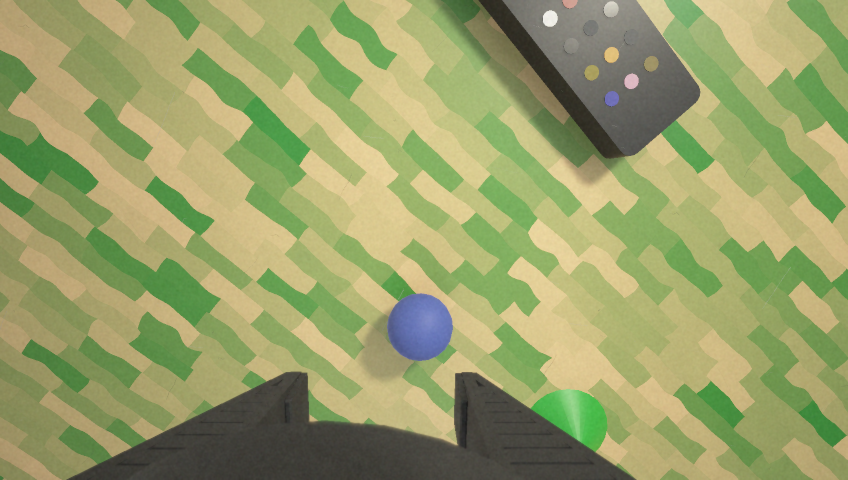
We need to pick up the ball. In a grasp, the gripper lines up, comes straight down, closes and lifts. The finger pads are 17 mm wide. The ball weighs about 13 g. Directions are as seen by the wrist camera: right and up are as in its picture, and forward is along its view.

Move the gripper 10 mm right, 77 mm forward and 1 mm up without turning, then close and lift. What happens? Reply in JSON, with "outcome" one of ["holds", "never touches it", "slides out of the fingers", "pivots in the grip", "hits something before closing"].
{"outcome": "holds"}
